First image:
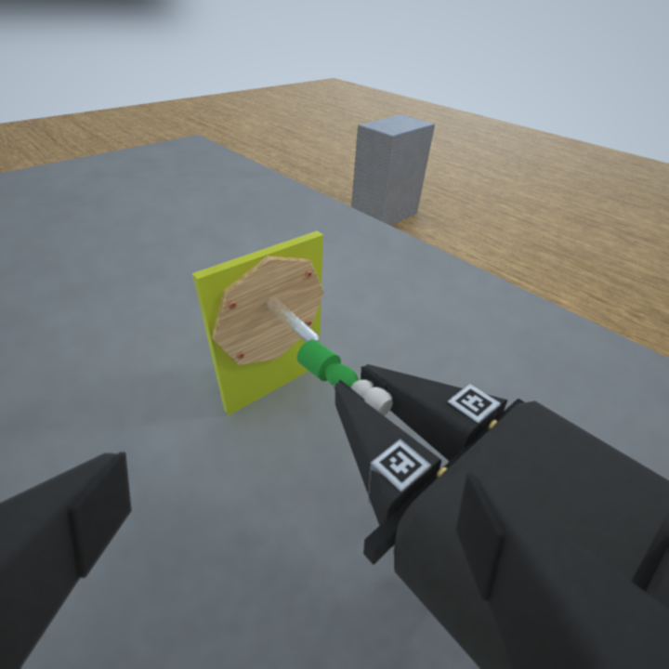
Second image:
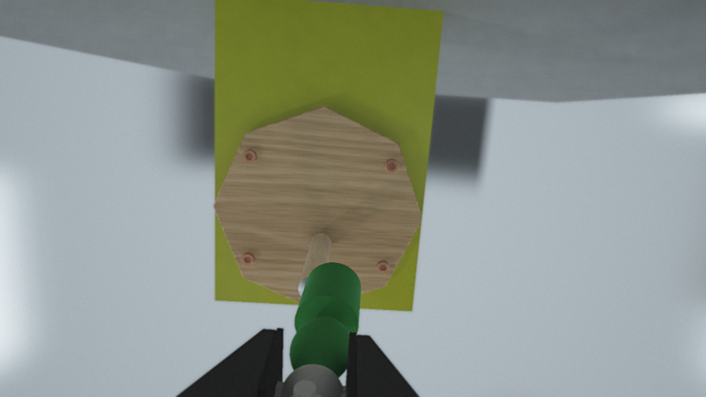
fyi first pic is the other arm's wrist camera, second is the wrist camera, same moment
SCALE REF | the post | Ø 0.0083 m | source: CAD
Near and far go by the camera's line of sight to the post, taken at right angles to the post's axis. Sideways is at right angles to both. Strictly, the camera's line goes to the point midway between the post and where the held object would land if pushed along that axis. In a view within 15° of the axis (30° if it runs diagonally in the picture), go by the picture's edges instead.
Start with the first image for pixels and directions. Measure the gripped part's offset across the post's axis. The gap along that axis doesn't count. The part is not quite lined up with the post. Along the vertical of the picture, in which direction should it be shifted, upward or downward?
Upward
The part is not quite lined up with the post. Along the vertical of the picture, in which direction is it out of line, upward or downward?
Downward
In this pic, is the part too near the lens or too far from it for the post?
Too near
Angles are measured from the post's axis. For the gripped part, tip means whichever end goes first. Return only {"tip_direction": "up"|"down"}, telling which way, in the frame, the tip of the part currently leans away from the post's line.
{"tip_direction": "down"}
